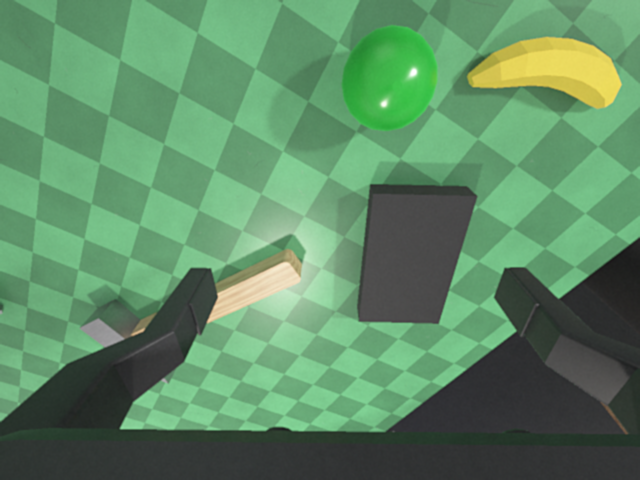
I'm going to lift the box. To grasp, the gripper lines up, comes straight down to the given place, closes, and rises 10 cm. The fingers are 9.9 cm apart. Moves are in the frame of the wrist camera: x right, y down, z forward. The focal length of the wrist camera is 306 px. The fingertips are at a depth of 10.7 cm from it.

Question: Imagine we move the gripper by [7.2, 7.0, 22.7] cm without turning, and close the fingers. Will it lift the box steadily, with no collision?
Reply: No.
